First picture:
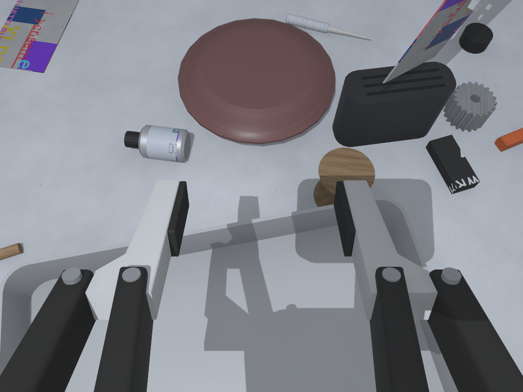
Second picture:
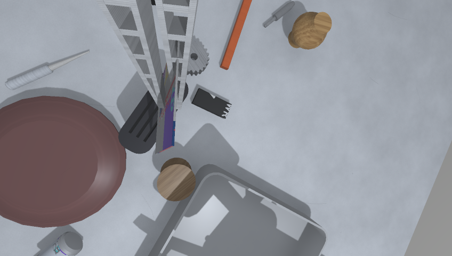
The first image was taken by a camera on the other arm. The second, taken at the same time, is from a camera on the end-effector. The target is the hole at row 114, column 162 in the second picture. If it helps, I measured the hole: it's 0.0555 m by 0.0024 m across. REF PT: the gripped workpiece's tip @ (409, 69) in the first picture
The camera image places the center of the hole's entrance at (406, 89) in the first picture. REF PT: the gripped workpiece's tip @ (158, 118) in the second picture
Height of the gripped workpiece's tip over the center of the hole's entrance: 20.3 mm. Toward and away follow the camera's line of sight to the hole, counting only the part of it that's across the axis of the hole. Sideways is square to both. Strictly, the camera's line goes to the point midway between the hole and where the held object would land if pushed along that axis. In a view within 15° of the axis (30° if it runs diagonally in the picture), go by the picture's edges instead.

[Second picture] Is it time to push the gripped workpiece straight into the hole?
Not yet. Tilt the gripped workpiece's rear end 9 degrees to the left and 13 degrees toward the bottom of the picture, pivoting on its tip. Turn it 29 degrees clockwise, as seen from its rear end. Shift the gripped workpiece 2.5 mm to the right and 3.2 mm toward the top of the picture. Then slide it straight in.
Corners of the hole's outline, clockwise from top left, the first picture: (365, 93), (445, 83), (446, 86), (366, 95)
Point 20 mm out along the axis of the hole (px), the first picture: (415, 69)
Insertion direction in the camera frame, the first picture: [-0.01, 0.43, 0.90]
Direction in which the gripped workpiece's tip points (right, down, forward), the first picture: [-0.27, 0.45, 0.85]
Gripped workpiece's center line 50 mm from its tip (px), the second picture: (165, 101)
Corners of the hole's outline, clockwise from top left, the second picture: (179, 87), (181, 89), (145, 142), (142, 140)
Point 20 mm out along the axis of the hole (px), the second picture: (161, 114)
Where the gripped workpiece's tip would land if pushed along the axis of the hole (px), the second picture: (159, 118)
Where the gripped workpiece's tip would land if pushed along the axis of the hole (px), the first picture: (400, 90)
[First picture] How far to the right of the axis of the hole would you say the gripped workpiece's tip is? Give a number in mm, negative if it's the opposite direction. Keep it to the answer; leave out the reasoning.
-3.5
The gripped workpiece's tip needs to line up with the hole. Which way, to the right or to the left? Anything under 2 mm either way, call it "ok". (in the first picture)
Right
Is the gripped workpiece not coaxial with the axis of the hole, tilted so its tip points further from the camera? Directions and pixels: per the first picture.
No
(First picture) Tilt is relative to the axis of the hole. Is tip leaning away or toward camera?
toward
